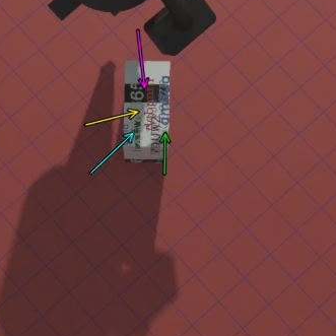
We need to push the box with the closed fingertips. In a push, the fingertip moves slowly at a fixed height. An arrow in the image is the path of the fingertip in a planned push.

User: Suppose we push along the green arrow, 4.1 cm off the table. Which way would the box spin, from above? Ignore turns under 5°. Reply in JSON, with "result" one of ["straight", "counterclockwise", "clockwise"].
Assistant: {"result": "counterclockwise"}
